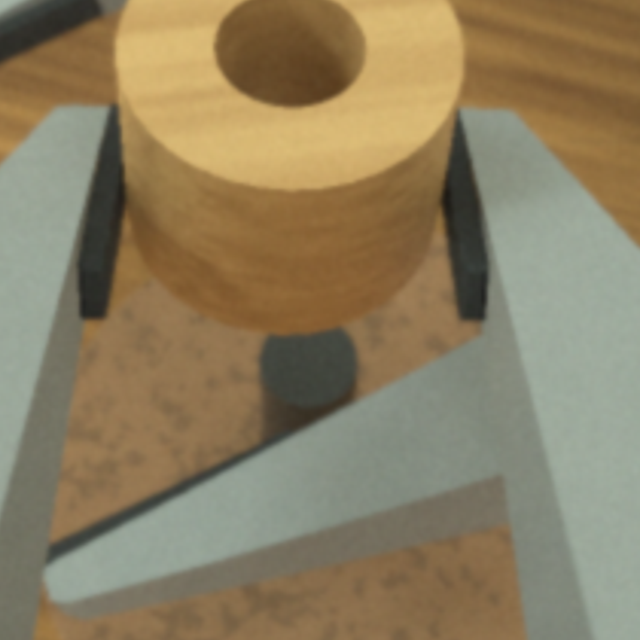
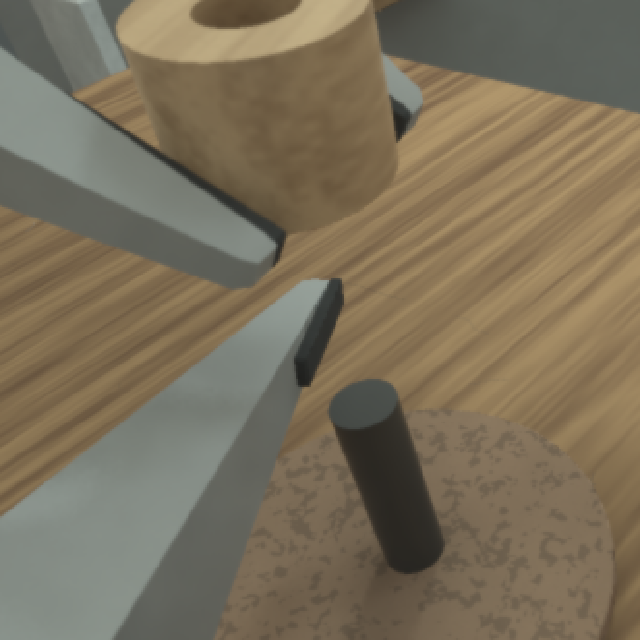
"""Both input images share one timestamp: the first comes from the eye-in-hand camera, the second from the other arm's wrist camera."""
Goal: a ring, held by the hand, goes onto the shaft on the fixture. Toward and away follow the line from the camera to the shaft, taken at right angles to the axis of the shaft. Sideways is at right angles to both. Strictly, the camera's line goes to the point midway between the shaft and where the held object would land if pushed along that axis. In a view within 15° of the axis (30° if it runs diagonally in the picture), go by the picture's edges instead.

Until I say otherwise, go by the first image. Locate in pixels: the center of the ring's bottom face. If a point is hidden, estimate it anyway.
(282,202)
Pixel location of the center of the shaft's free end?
(308,360)
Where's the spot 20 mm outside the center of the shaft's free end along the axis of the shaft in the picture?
(312,276)
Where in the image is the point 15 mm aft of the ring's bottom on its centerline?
(288,95)
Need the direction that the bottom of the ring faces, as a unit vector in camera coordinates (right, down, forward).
[-0.04, 0.57, 0.82]
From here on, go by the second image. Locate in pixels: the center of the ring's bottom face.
(291,173)
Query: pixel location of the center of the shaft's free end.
(363,403)
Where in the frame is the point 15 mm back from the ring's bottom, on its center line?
(260,58)
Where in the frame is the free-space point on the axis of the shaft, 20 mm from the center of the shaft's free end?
(324,295)
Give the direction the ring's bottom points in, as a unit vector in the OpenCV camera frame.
[0.04, 0.74, 0.67]
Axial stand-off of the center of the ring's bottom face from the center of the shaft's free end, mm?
36.7 mm
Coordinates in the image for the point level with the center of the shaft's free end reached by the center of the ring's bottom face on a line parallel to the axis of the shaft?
(366,389)
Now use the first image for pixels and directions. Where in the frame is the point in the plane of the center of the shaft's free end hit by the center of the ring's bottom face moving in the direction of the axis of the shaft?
(281,370)
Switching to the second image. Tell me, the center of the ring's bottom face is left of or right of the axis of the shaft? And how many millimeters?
1.1 mm right
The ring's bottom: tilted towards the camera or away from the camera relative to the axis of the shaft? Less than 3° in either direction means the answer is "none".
Away
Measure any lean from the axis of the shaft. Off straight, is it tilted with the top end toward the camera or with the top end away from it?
Top toward
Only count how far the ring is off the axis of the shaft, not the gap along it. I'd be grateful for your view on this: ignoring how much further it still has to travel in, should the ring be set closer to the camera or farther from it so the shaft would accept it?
closer
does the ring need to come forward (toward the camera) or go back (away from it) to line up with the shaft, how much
forward, 2.8 mm
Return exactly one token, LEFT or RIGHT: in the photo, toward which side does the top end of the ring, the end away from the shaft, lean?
RIGHT
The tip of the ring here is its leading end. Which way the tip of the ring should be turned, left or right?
It should be turned to the right.
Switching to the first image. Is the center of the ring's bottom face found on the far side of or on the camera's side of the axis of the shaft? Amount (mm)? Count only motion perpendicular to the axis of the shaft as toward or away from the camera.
1.2 mm to the camera's side
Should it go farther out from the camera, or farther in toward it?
Farther out from the camera, 1.2 mm.
